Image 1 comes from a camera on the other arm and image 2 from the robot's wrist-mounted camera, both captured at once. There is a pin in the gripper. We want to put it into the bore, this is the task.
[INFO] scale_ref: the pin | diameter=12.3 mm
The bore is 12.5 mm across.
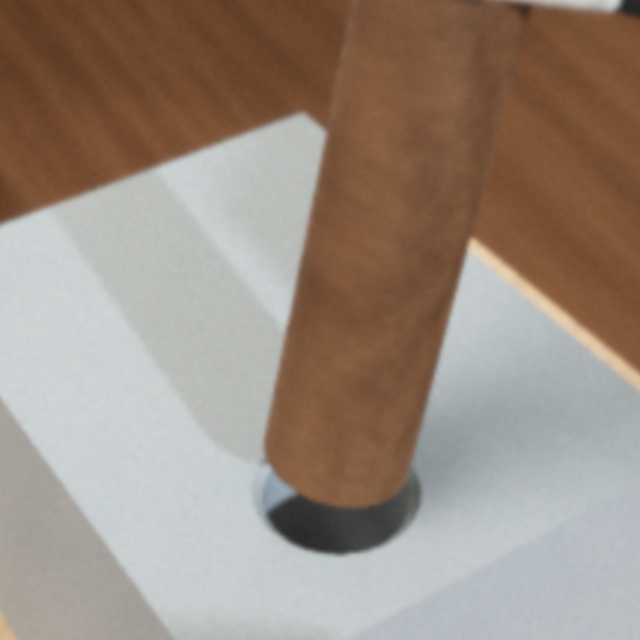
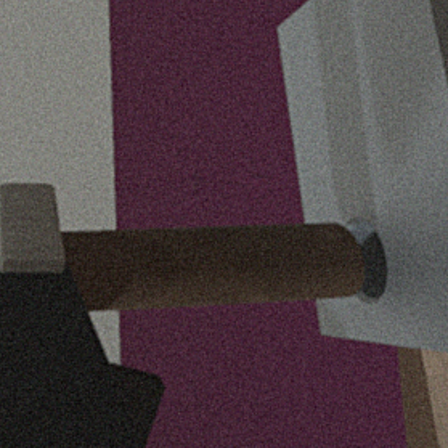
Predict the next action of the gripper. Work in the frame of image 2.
Swing the pin's back end 2° toward the top of the picture and 10° to the far side, pivoting on its tip. Then slide it straight in.
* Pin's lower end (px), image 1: [336, 454]
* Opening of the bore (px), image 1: [336, 489]
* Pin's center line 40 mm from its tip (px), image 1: [436, 26]
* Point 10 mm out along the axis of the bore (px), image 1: [336, 401]
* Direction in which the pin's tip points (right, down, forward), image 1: [-0.13, 0.86, 0.49]
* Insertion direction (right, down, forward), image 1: [0.04, 0.84, 0.54]
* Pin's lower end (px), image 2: [338, 259]
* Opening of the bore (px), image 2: [362, 259]
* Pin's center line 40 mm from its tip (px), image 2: [114, 269]
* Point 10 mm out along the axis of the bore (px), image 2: [303, 259]
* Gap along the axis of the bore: 4.1 mm
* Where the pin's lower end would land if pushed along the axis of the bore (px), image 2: [362, 259]
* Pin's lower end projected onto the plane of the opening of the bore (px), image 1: [336, 489]
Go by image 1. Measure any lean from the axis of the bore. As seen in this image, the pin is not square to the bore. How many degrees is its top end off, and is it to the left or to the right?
10 degrees, to the right
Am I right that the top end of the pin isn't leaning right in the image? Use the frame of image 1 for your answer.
No
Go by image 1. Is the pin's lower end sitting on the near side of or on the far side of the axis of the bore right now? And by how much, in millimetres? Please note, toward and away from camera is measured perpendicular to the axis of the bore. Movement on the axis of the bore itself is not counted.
0.0 mm
